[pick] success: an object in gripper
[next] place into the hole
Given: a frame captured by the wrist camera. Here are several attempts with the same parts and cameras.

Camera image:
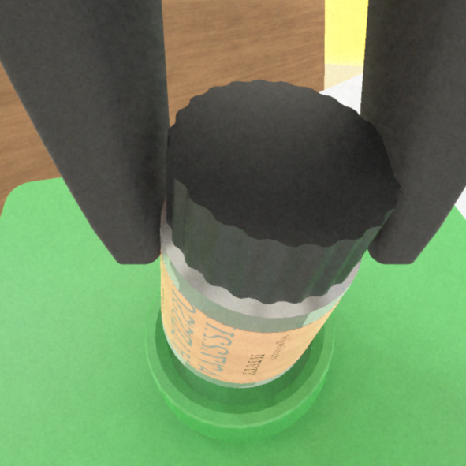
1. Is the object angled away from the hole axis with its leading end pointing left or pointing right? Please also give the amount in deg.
left, 9°

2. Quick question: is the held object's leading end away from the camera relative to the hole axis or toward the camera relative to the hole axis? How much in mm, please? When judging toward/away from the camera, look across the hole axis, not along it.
0 mm

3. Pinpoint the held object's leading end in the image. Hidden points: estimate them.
(237, 311)

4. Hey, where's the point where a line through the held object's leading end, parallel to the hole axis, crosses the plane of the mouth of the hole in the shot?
(238, 322)

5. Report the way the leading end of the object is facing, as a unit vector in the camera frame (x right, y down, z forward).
[-0.17, 0.67, 0.72]

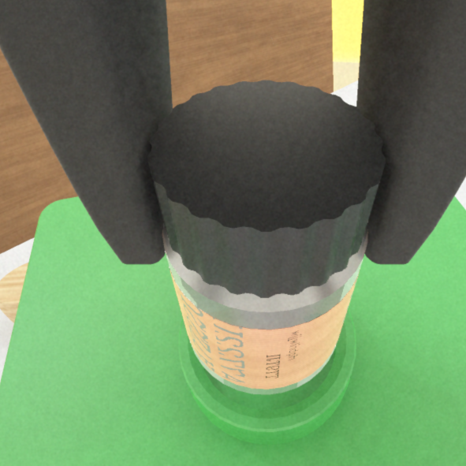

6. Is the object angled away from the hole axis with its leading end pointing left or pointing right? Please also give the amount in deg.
left, 2°

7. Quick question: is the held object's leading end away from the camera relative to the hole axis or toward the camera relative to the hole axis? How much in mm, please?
toward, 3 mm

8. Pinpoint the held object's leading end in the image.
(263, 318)

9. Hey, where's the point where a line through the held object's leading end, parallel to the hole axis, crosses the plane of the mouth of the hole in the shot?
(264, 343)

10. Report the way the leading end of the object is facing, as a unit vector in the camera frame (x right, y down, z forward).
[0.00, 0.72, 0.70]
